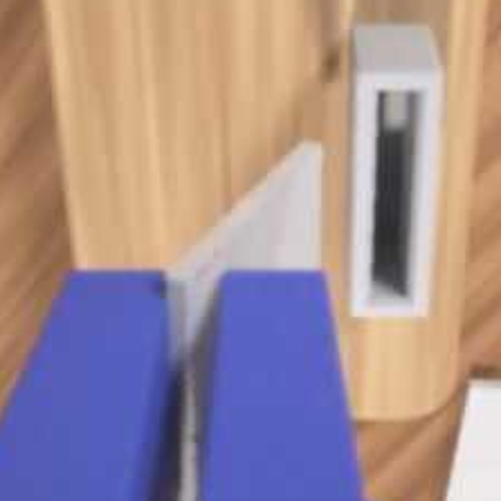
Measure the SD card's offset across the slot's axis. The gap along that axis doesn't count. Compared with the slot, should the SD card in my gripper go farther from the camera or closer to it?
It should go closer to the camera.
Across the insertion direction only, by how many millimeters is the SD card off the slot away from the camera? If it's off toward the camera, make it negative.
+2.6 mm
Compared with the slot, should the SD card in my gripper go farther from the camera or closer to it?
It should go closer to the camera.
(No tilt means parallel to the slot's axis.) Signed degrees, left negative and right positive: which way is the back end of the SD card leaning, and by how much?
-19°
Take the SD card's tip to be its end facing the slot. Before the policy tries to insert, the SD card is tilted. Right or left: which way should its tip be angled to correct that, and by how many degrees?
Left, 19 degrees
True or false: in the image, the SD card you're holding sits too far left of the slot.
True
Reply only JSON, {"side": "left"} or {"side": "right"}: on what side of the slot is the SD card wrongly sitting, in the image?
{"side": "left"}
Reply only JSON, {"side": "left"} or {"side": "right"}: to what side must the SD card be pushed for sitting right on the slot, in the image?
{"side": "right"}
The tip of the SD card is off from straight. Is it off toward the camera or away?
away
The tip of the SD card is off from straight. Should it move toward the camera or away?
toward
